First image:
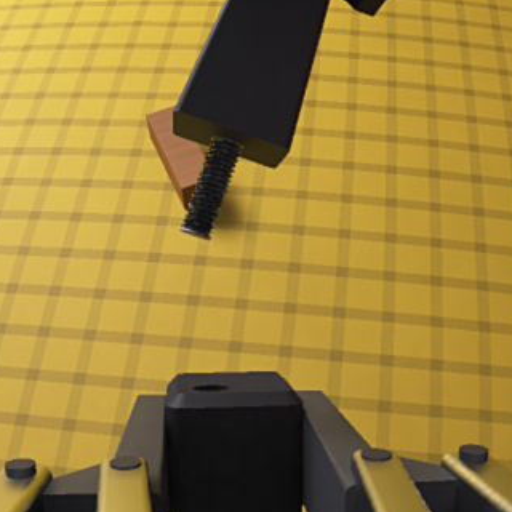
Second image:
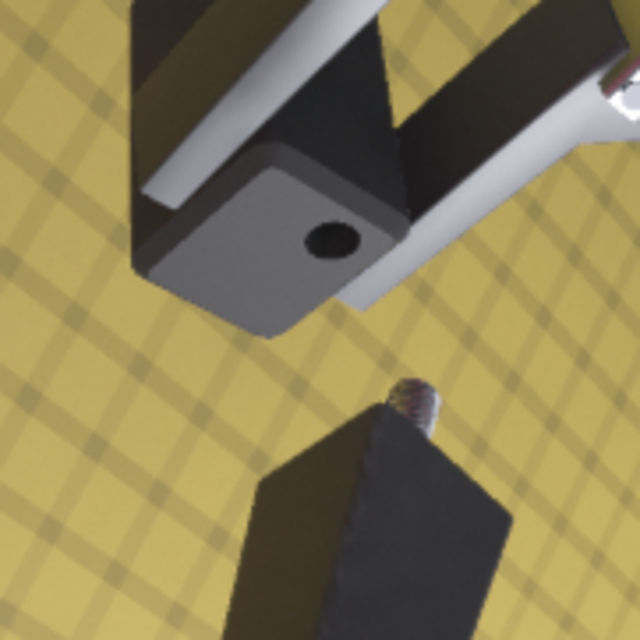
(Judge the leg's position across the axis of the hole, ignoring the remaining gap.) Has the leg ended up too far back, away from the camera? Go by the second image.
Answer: No
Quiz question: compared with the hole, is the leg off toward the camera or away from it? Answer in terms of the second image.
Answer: Toward it
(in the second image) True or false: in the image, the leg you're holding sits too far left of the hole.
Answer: False
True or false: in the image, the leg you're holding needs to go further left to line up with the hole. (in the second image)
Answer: True
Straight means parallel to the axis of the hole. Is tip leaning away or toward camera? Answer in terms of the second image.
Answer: away
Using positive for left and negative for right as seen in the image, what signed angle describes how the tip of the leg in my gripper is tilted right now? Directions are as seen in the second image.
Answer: -15.5°
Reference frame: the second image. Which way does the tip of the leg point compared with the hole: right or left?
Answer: Right
